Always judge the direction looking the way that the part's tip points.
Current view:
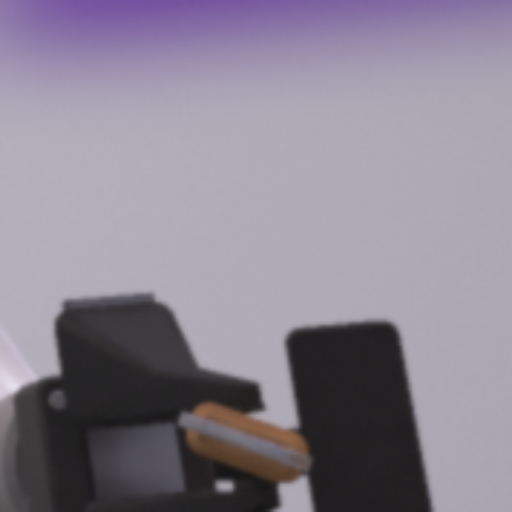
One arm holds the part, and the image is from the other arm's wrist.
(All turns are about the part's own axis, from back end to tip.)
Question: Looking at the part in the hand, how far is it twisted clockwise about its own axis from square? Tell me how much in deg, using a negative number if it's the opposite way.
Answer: -26.0
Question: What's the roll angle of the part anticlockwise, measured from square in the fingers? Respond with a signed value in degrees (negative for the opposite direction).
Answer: 26.0
